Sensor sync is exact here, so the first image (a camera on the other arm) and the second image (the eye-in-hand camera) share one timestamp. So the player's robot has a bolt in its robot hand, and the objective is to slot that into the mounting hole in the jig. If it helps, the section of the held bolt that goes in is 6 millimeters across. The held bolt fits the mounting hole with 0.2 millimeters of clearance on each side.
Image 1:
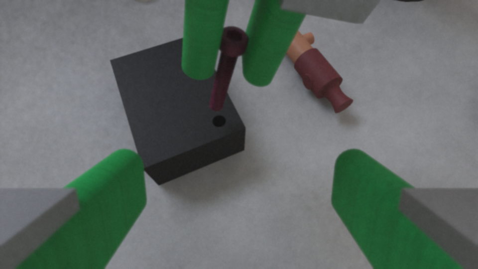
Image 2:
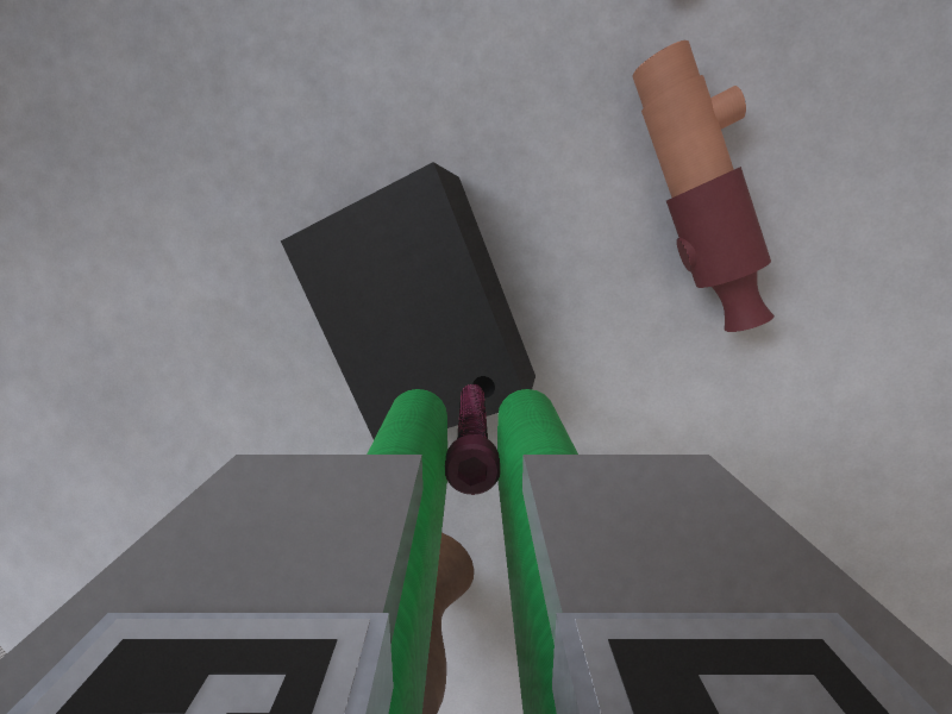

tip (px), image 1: (215, 105)
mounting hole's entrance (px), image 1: (219, 121)
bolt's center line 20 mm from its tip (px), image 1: (223, 75)
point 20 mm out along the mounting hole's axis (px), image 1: (216, 95)
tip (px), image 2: (472, 394)
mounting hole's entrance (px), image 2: (483, 387)
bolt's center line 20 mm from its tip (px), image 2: (472, 426)
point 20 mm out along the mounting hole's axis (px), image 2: (467, 414)
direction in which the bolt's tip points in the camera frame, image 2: [0.00, -0.26, 0.97]
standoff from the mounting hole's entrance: 10.7 mm
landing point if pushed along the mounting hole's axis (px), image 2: (481, 382)
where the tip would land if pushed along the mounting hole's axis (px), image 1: (217, 118)
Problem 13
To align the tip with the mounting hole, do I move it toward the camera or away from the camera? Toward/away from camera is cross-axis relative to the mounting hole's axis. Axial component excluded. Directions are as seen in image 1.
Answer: toward
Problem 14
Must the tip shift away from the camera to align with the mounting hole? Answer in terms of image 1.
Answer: no
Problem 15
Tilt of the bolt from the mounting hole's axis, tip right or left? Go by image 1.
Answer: left
